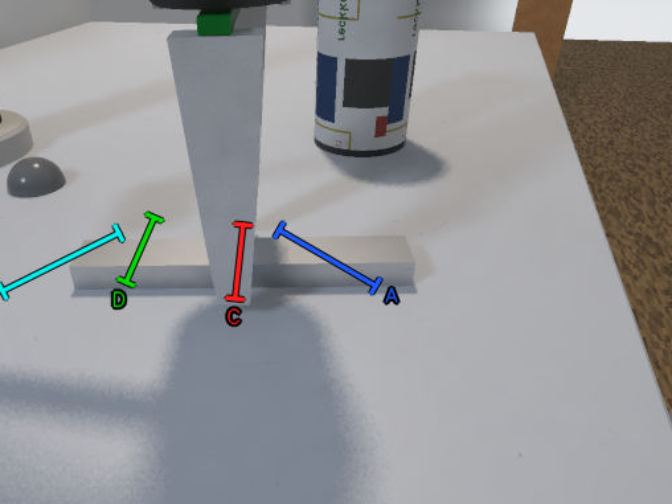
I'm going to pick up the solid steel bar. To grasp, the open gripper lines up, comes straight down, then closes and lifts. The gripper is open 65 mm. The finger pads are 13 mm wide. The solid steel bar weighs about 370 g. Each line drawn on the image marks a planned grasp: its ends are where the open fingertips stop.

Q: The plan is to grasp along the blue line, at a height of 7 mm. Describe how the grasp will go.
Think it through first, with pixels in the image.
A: Open fingertips: [279, 230] and [375, 285]
Way in: clear.
The fingers overlap it by 5 mm from their tips.
Width at the pads: 40 mm
Once gripped, the pads press on it about 15° from head-on.
Weight: about 370 g
Center of mass: [241, 262], 42 mm horizontally from the middle of where it's gripped
That's more twist than the pads can resist.
Answer: It swings in the fingers, since they grip too far from its center of mass.
